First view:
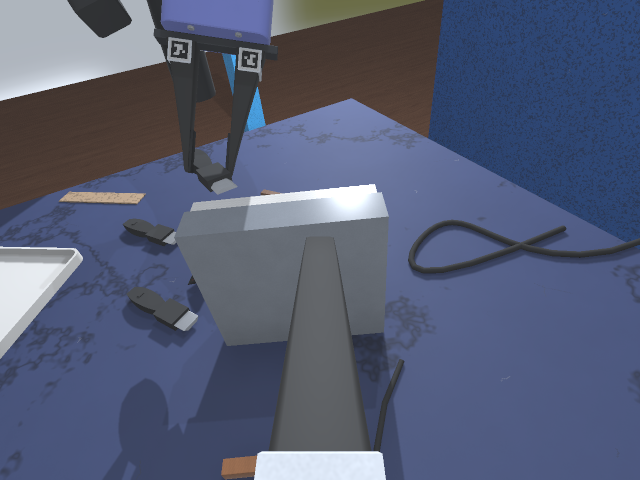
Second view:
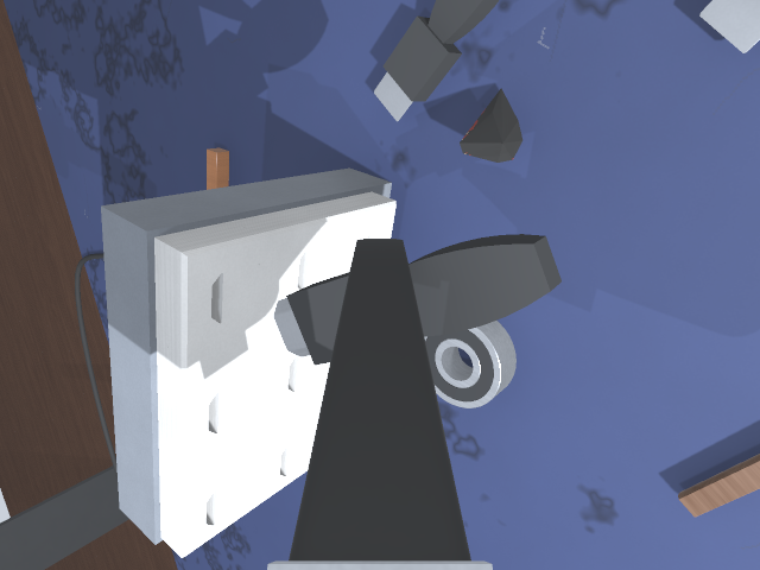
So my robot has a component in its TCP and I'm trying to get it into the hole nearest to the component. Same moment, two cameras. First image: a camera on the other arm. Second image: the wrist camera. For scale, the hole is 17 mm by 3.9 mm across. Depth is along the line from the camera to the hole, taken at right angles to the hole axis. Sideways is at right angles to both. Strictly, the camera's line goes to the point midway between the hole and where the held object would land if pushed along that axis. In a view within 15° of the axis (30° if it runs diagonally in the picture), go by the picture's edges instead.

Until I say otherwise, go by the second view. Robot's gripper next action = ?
Swing the component's rear end 26° toward the bottom of the picture and 24° further from the camera, pivoting on its tip. Twist it 3° clockwise, as seen from its rear end. Shift the component 2.0 mm toward the bottom of the picture and 1.8 mm further from the camera. Then guide it straight in.
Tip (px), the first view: (227, 188)
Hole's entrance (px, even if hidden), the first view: (224, 212)
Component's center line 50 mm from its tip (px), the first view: (200, 164)
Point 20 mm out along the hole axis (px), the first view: (229, 195)
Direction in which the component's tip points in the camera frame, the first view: [0.60, 0.49, -0.64]
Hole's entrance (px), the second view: (217, 300)
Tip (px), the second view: (284, 331)
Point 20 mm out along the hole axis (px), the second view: (262, 327)
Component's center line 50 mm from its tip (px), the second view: (431, 293)
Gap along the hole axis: 28.6 mm
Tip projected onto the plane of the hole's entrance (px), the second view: (216, 291)
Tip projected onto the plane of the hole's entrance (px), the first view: (220, 212)
